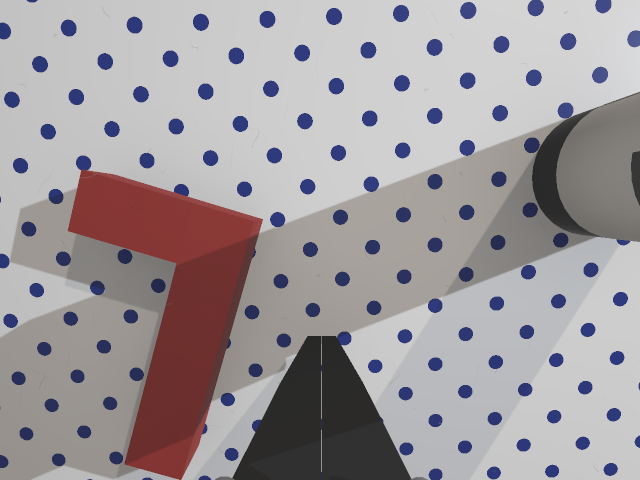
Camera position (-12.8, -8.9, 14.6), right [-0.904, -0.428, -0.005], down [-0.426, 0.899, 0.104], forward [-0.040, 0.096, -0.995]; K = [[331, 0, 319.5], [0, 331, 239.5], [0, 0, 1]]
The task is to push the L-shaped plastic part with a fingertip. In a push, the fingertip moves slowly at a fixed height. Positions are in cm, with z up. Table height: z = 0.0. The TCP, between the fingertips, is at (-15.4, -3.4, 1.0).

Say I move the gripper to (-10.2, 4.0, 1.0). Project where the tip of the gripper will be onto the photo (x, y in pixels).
(144, 445)

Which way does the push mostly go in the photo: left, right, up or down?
left

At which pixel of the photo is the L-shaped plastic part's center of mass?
(181, 305)

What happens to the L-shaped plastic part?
It slides, and turns clockwise by about 20° (seen from above).

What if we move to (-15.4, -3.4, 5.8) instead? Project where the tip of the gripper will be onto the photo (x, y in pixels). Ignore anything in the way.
(321, 418)

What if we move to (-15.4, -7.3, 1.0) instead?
(361, 267)

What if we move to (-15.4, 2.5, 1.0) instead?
(264, 464)

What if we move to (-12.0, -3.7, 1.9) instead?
(248, 315)

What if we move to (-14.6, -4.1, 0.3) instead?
(313, 321)
